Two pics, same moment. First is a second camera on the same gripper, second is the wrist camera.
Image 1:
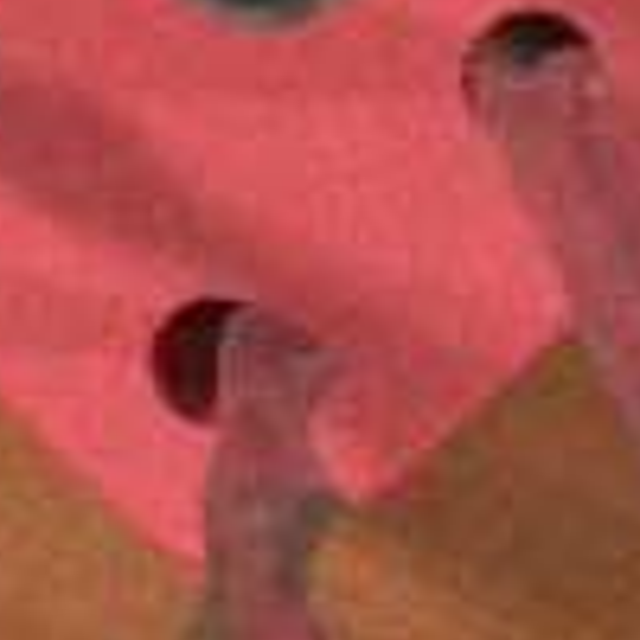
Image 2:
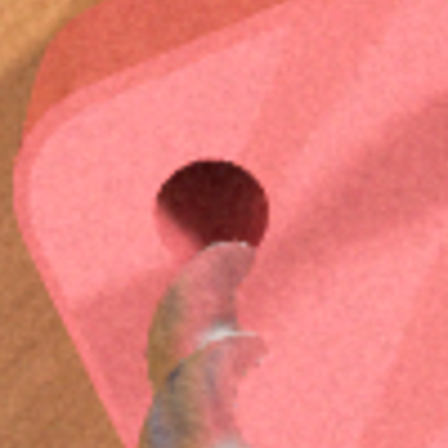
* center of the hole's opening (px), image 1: (216, 363)
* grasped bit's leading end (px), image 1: (284, 349)
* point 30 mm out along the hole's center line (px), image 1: (219, 517)
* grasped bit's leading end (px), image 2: (208, 277)
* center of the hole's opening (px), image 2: (211, 214)
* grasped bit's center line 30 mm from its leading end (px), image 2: (206, 405)
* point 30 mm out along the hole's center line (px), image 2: (217, 352)
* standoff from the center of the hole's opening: 1.7 mm
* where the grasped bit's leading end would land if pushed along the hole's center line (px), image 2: (208, 270)
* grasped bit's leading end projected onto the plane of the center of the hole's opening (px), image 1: (283, 342)
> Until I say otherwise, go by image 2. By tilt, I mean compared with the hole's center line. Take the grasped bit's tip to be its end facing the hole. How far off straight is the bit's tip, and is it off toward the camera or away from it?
3°, away from the camera
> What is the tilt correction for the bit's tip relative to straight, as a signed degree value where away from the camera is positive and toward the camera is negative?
-3°
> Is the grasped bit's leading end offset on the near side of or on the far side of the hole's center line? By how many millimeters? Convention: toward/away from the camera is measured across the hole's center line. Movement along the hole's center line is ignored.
far side, 5.0 mm
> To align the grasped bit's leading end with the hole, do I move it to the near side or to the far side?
near side
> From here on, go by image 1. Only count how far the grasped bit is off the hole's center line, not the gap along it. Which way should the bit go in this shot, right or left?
It should go left.
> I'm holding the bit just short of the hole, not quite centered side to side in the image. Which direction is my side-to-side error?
Rightward.
